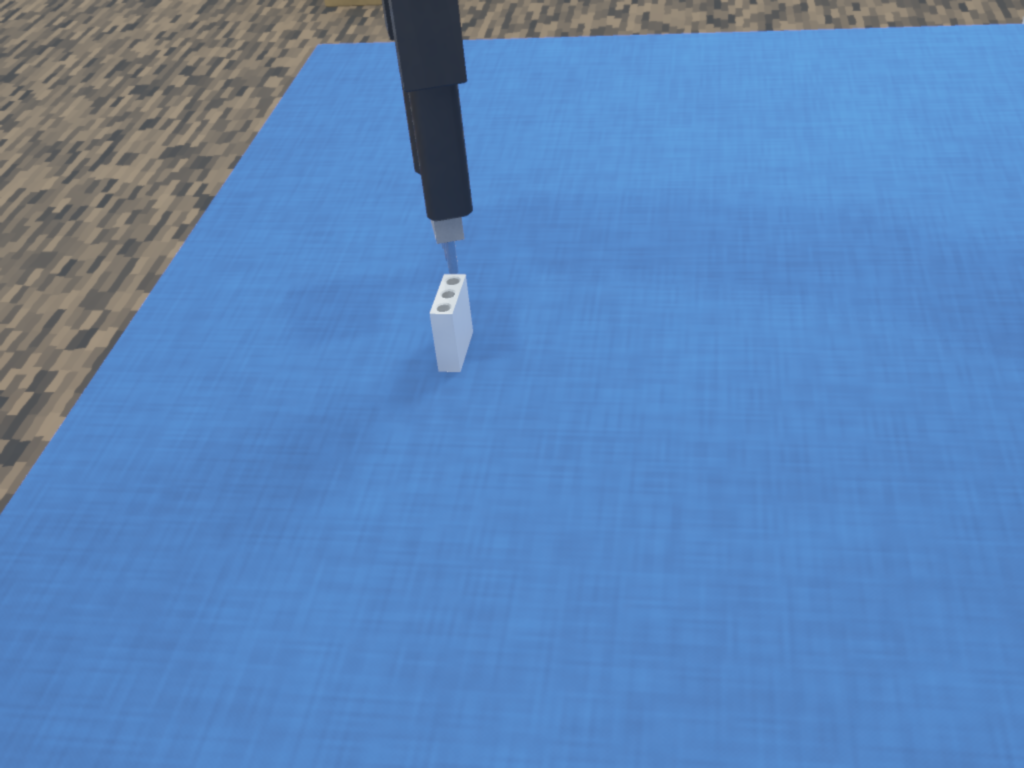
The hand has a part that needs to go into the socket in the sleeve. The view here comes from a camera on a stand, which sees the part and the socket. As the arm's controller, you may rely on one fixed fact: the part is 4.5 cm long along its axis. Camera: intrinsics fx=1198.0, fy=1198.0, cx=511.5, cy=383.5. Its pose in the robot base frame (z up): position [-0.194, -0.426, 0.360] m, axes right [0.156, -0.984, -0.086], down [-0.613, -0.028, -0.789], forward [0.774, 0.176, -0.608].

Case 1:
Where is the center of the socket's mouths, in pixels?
[448, 293]
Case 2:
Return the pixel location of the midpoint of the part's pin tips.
[450, 259]
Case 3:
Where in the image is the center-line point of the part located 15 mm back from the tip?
[446, 232]
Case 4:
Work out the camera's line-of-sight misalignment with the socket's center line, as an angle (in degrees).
57
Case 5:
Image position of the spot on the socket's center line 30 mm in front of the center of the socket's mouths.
[440, 241]
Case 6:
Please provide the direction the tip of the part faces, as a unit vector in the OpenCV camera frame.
[0.09, 0.79, 0.61]
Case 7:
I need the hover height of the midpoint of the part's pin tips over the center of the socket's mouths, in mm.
20.1
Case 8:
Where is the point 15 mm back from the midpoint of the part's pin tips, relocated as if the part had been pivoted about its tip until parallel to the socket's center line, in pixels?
[446, 232]
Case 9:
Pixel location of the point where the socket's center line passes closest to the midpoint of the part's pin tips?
[443, 259]
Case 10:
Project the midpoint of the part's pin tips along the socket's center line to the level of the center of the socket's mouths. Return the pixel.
[454, 293]
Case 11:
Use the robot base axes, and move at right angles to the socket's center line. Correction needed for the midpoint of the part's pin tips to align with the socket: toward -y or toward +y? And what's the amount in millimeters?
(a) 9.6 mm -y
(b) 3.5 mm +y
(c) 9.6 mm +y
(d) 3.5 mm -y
b
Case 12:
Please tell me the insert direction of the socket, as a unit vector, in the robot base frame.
[0.00, 0.00, -1.00]
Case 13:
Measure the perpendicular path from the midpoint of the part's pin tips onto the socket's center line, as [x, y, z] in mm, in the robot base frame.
[0.0, 3.5, 0.0]
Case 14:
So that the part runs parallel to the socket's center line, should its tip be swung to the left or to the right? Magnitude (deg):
0°
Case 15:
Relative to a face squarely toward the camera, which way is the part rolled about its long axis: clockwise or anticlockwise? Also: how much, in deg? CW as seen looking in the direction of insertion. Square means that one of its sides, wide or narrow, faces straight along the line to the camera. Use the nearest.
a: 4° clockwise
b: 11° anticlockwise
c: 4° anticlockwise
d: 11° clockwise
c
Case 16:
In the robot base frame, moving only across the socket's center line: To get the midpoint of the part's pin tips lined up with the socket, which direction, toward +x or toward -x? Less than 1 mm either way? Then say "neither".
neither
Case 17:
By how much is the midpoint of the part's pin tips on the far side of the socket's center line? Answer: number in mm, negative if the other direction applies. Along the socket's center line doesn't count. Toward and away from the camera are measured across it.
-0.9
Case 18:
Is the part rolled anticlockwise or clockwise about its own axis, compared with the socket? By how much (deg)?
20° anticlockwise
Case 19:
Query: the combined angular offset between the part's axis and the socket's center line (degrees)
0
